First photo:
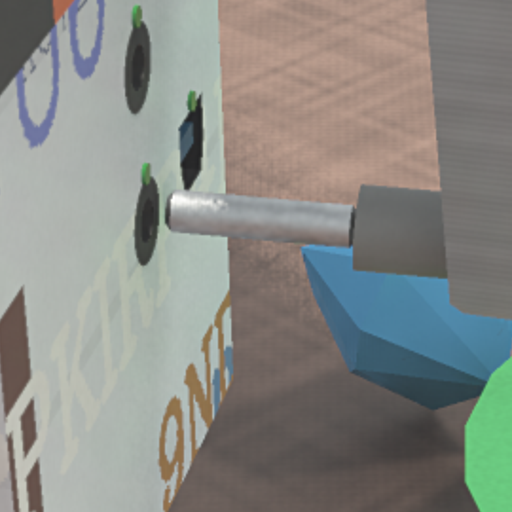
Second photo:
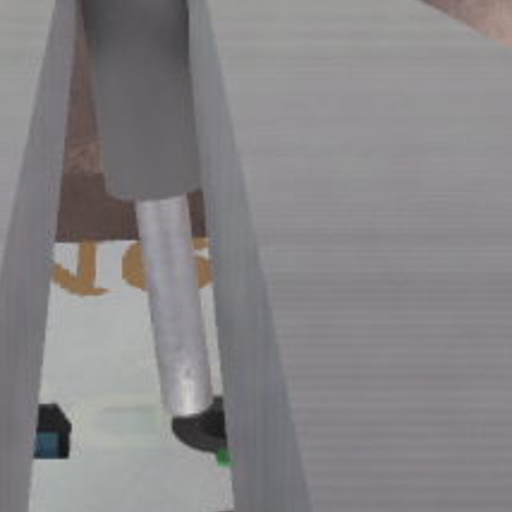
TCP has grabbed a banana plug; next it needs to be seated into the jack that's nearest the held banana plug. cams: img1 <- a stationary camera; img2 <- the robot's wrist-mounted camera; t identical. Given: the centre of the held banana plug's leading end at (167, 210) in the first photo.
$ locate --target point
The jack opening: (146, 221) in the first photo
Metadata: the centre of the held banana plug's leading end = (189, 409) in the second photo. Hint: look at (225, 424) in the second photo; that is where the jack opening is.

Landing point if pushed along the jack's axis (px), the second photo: (189, 424)
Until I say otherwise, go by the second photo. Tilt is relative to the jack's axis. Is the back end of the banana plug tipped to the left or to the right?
left
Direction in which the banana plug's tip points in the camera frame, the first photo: [-0.98, -0.10, 0.14]
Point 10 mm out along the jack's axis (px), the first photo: (250, 229)
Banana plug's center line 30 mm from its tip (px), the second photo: (137, 27)
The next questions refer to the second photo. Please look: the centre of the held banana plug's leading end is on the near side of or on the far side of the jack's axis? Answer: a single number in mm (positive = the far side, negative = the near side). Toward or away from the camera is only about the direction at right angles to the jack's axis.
0.1
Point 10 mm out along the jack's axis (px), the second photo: (221, 300)
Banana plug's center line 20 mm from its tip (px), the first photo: (379, 229)
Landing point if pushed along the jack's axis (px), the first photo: (154, 209)
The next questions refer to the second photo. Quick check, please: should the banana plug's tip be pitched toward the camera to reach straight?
No
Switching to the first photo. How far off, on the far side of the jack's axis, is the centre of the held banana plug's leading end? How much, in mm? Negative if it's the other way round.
2.5
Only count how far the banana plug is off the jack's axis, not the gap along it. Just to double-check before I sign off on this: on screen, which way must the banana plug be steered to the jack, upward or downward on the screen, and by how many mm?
Downward, 1.2 mm
